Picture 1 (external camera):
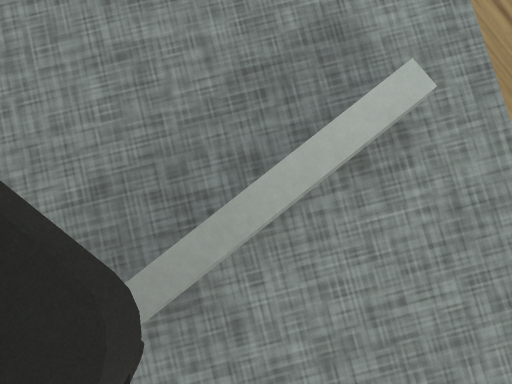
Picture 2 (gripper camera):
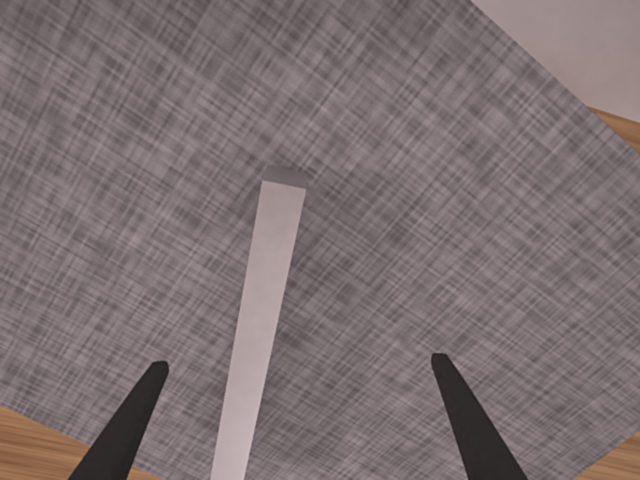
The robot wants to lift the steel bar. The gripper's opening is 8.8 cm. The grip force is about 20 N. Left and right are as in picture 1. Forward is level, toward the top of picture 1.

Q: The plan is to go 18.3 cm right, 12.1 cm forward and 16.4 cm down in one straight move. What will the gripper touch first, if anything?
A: Nothing
